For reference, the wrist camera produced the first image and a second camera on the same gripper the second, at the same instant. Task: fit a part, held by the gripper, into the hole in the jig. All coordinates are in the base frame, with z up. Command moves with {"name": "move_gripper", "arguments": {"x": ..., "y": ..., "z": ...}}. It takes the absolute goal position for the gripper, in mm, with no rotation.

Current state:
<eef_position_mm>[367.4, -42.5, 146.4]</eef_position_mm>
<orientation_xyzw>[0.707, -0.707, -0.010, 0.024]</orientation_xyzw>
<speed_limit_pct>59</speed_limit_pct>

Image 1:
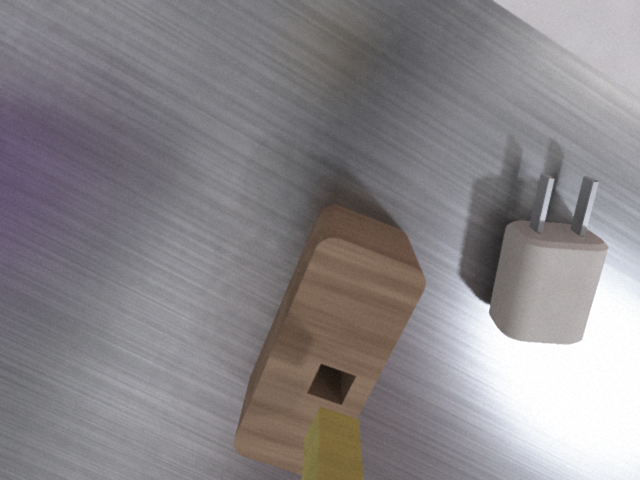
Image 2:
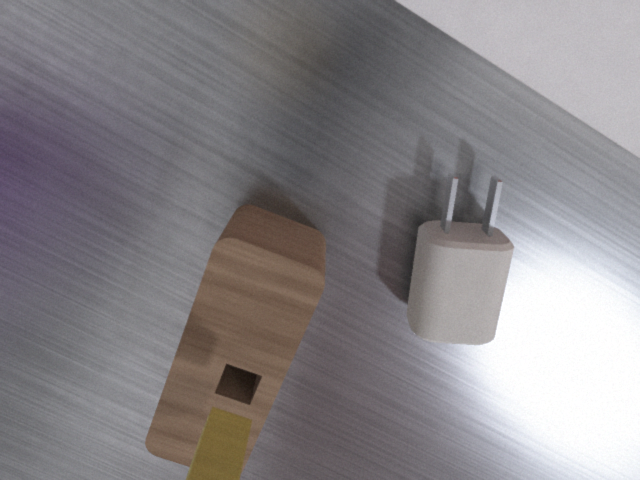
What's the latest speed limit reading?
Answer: 59%
